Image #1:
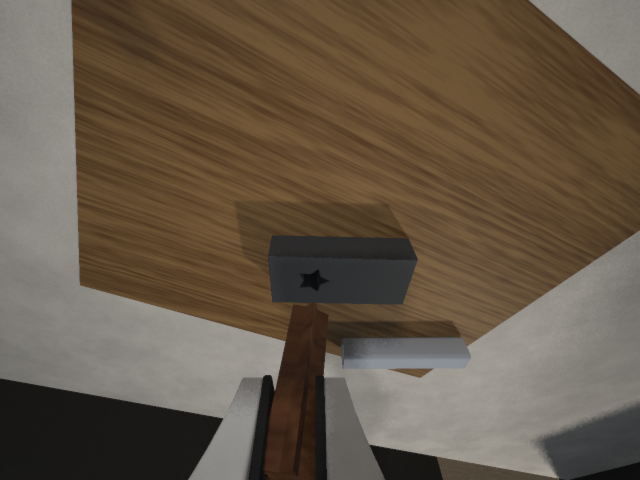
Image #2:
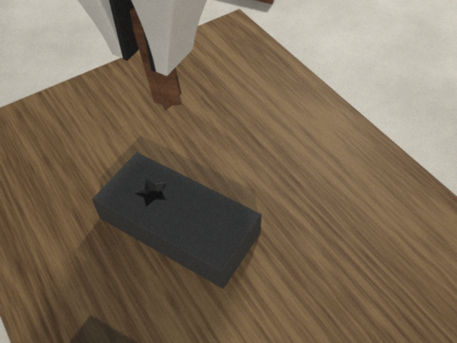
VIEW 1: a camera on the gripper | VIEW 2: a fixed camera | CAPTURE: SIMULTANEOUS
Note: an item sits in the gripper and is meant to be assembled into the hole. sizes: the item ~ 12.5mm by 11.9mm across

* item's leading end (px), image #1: [309, 313]
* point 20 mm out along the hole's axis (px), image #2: [145, 164]
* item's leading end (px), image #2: [169, 100]

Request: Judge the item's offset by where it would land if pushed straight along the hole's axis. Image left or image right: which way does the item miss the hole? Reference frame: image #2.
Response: Image right

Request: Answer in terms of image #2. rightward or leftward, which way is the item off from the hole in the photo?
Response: rightward

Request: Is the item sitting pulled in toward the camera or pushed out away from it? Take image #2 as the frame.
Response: Pushed out away from the camera, 17.4 mm.

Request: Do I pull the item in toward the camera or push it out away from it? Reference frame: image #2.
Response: Pull it in toward the camera, 17.4 mm.
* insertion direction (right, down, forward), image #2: [0.02, 0.62, 0.79]
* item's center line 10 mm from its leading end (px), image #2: [164, 82]
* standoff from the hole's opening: 37.5 mm
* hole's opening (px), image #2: [152, 191]
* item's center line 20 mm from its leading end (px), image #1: [300, 370]
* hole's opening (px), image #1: [312, 280]
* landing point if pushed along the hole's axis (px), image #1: [310, 244]
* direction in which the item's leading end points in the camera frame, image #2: [0.10, 0.66, 0.74]
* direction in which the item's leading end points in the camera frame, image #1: [0.10, -0.60, 0.79]
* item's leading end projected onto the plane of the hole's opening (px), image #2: [178, 156]

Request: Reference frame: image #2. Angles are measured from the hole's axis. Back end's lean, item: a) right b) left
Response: b

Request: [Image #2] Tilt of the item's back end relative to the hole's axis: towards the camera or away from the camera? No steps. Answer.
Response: away

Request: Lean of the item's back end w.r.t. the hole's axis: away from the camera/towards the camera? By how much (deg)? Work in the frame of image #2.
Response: 5° away
